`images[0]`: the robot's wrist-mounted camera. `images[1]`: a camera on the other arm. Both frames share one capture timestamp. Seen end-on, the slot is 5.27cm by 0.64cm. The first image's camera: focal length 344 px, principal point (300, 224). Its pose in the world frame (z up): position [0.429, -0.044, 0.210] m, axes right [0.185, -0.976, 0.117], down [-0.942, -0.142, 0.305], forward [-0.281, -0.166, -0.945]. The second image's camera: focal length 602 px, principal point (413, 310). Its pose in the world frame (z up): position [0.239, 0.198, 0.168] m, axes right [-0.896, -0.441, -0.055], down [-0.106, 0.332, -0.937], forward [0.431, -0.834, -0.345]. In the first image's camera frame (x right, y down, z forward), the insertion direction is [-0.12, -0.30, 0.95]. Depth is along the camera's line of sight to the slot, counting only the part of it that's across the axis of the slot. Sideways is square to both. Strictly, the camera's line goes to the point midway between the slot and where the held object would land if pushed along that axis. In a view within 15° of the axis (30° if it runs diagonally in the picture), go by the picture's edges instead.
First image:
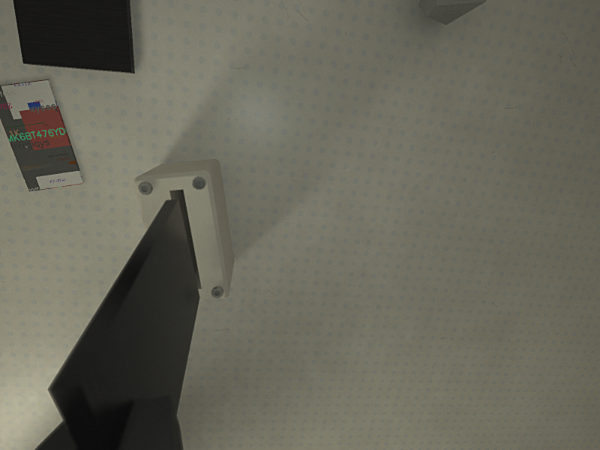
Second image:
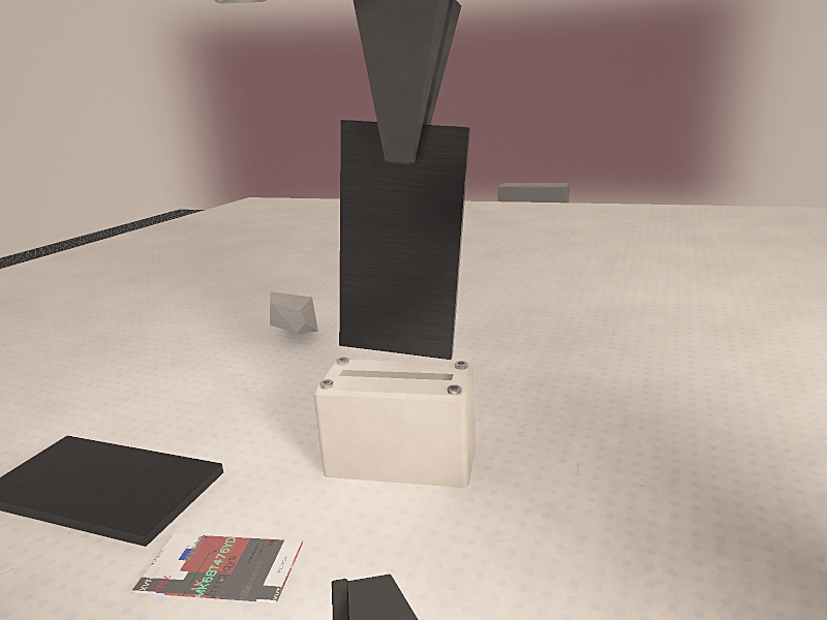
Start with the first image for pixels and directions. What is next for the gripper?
Tilt the held slat's tail end 4.5 degrees left and 3.9 degrees to the near side, pivoting on its tip. Move the held slat 1.2 mm left. Then guide it straight in.
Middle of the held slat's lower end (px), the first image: (184, 251)
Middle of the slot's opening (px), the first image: (186, 242)
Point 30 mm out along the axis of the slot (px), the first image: (172, 267)
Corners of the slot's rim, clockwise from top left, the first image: (169, 190), (183, 189), (201, 288), (189, 290)
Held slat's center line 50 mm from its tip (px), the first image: (160, 322)
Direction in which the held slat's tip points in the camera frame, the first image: [-0.15, -0.40, 0.91]
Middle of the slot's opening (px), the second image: (395, 374)
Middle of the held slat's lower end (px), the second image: (395, 350)
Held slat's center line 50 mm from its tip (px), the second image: (400, 243)
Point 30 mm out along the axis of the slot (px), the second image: (391, 313)
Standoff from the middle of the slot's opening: 11.7 mm
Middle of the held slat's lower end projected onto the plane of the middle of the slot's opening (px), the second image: (397, 373)
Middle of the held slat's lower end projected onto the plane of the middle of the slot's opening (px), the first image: (188, 243)

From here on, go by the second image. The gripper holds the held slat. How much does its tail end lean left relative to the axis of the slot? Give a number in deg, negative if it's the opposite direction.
-5.9

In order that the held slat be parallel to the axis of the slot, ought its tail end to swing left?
Yes
